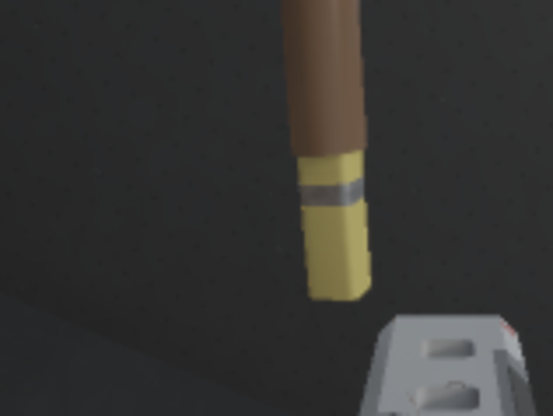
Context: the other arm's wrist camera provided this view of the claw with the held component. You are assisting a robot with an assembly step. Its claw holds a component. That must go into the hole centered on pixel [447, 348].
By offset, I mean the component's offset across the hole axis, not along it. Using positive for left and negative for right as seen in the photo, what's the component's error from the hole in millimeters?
+11.0 mm
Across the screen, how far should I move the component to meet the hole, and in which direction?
11.0 mm to the right
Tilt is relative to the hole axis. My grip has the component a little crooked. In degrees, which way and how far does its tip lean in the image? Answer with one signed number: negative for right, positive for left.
-3°
